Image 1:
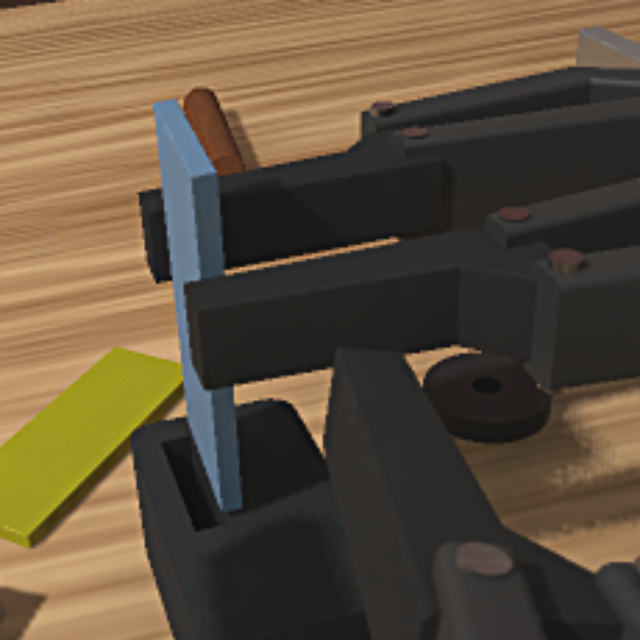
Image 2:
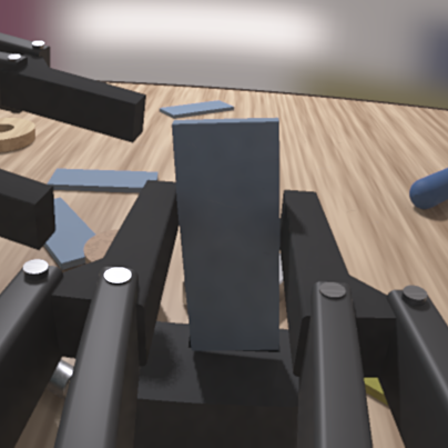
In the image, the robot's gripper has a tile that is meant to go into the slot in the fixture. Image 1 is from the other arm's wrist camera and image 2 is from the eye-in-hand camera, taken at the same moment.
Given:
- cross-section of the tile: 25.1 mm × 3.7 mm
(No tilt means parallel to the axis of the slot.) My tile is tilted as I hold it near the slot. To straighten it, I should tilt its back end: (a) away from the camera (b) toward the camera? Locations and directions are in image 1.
a

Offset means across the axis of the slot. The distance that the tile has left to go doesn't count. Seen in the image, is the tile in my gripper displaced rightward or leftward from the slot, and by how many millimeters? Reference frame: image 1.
Rightward, 4.3 mm

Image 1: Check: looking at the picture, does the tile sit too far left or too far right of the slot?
Too far right

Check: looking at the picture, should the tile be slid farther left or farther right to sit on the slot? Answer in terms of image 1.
Farther left

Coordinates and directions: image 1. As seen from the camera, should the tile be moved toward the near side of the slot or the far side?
near

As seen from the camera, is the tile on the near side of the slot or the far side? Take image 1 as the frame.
far

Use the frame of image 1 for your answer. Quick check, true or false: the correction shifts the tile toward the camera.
True
